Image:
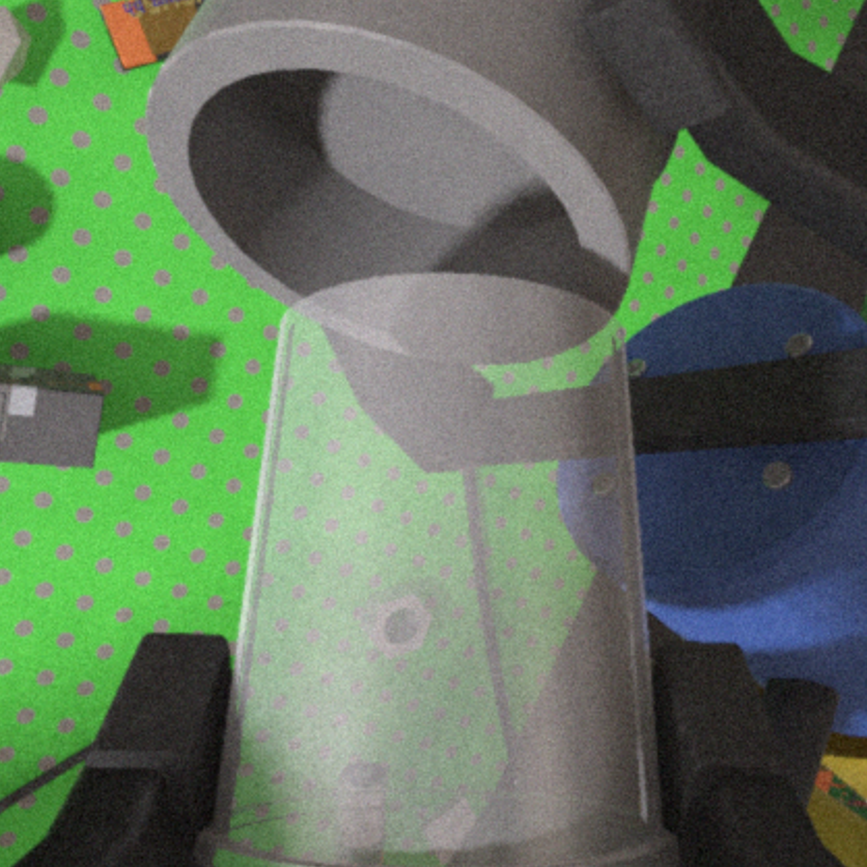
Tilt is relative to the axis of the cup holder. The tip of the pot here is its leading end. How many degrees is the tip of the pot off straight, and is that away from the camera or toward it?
6.9°, toward the camera
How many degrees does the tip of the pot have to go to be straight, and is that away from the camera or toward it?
6.9°, away from the camera
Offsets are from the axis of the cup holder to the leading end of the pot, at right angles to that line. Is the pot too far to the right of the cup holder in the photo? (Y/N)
Y
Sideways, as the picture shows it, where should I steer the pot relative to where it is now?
Further left
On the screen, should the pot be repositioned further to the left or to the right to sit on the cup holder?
It should be repositioned further to the left.
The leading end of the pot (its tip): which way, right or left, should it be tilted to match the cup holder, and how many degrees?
Right, 17.4°
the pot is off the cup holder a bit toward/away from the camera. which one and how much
away, 3.6 mm
